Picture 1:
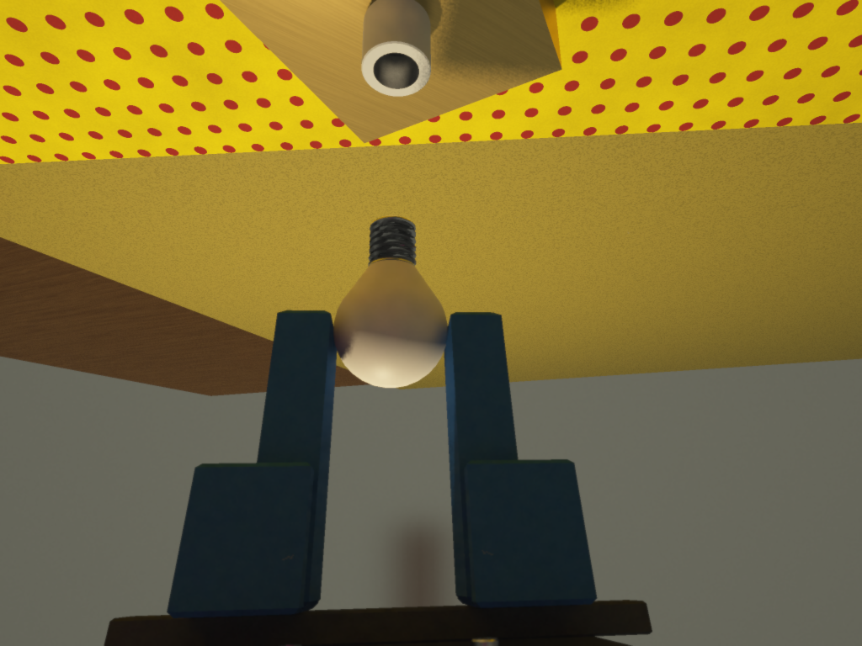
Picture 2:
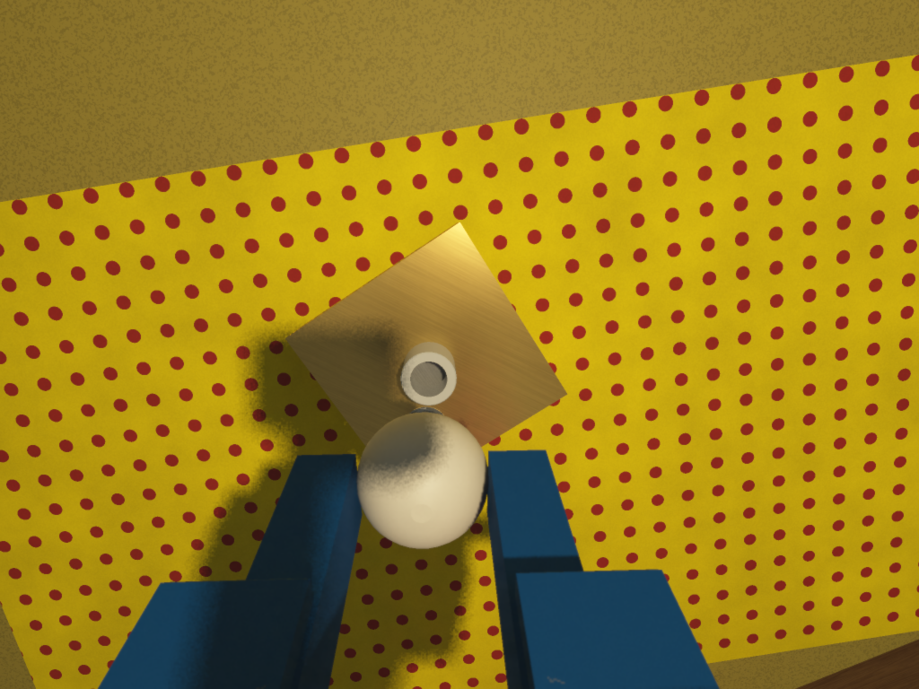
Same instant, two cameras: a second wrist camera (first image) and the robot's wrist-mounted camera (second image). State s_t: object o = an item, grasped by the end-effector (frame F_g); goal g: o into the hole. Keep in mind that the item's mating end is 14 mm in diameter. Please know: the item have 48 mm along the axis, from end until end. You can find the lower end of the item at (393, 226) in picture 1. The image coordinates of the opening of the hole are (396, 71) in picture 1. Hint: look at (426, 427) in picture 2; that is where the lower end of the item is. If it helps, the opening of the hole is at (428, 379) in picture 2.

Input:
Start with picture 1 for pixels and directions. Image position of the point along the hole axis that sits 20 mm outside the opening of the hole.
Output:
(395, 122)

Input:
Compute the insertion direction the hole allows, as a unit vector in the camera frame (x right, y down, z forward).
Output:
[0.00, -0.96, 0.29]

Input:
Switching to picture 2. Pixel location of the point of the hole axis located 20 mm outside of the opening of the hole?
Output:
(427, 395)

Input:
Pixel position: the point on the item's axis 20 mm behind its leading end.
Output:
(424, 456)

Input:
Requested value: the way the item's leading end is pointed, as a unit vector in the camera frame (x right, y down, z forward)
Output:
[-0.03, -0.23, 0.97]

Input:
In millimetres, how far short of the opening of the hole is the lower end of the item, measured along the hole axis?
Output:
55.4 mm

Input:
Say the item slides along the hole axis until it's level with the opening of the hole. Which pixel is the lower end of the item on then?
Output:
(428, 375)

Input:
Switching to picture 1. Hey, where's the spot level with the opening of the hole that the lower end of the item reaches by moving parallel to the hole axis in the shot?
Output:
(395, 75)
